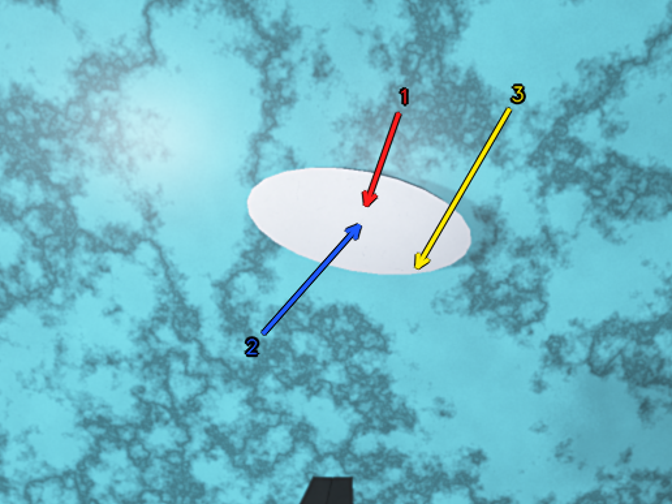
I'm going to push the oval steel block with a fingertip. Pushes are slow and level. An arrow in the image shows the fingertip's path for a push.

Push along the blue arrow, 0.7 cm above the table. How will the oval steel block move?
It slides along with almost no turn.
